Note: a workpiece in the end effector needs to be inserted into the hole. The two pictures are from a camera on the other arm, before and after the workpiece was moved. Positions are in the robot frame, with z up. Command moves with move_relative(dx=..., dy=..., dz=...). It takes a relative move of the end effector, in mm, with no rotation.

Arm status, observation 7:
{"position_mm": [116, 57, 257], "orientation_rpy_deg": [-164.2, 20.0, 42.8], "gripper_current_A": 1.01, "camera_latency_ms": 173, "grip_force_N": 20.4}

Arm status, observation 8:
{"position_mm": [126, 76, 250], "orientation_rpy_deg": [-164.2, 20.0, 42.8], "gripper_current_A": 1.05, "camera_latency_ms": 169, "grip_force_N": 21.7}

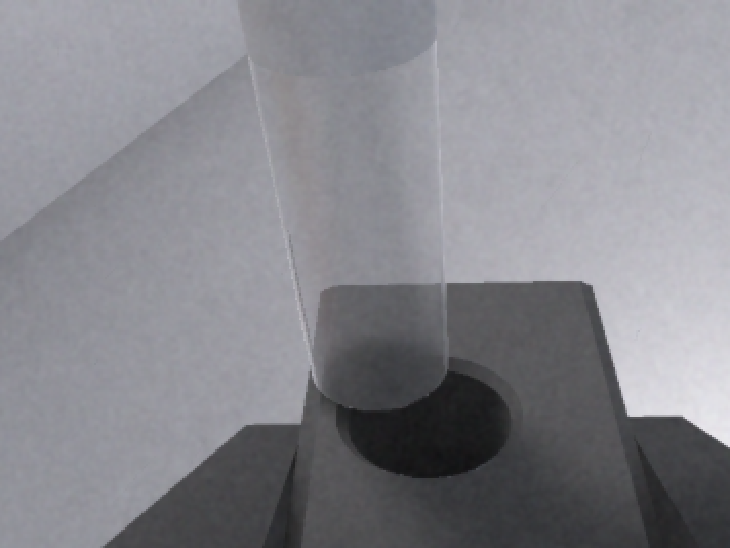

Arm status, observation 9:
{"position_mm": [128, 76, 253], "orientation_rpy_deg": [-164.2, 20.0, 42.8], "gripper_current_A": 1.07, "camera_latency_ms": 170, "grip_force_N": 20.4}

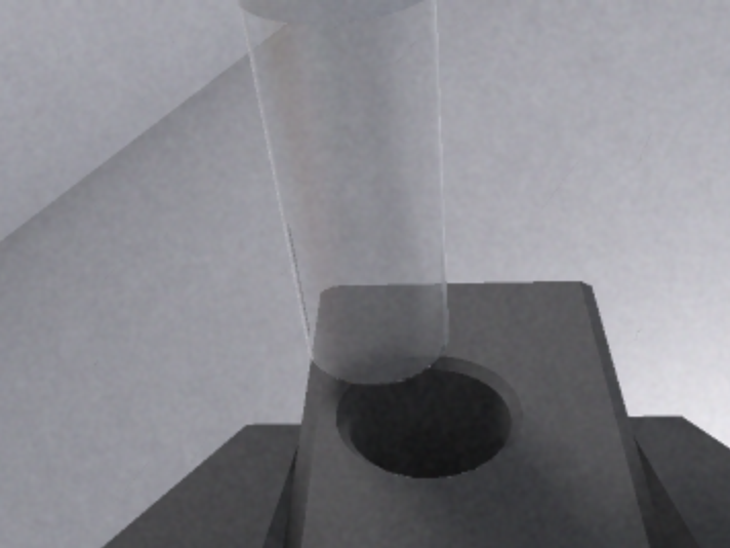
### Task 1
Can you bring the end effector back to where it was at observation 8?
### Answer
move_relative(dx=-2, dy=0, dz=-3)
